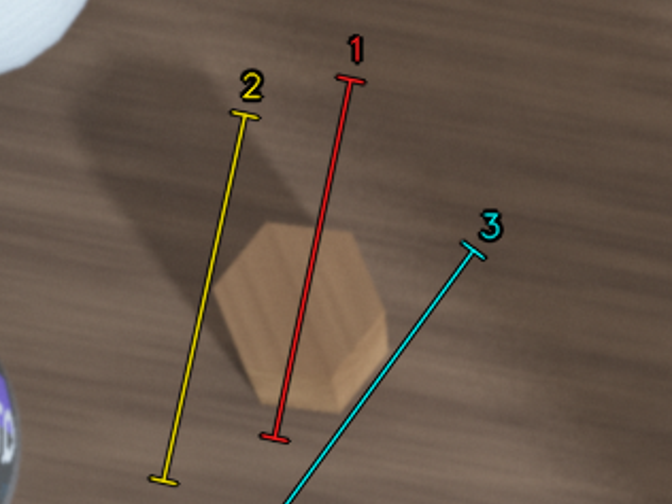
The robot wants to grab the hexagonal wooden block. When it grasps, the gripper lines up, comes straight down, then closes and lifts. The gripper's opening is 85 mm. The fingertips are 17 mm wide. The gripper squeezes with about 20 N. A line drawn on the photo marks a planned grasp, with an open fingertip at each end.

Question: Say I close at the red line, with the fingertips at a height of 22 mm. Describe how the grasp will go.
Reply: It's held firmly, and lifts cleanly.
